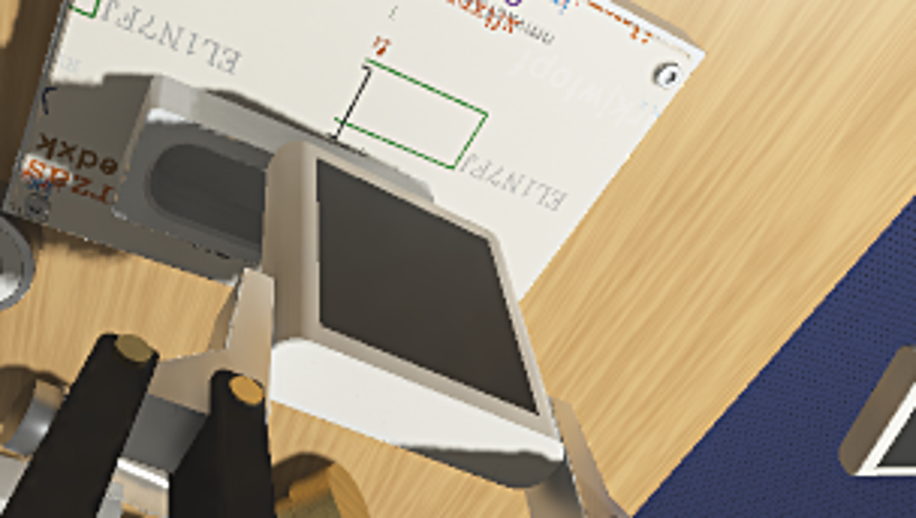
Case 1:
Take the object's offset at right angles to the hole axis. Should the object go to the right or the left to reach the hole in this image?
The left
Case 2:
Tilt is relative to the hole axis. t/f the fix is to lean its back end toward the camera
false
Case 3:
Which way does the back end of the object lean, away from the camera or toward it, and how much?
Toward the camera, 2 degrees.
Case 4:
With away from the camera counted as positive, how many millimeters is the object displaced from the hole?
-2 mm
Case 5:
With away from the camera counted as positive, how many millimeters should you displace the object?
2 mm
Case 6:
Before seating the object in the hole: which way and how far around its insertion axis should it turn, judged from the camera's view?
counterclockwise 2°
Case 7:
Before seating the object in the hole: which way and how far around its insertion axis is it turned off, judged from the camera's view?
clockwise 2°
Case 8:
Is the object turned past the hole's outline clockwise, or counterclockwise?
clockwise
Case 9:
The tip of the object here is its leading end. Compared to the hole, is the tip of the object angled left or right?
Right.
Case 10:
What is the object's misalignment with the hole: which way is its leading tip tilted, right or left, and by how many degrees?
Right, 3 degrees
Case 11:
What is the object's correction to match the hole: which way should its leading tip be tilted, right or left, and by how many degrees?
Left, 3 degrees
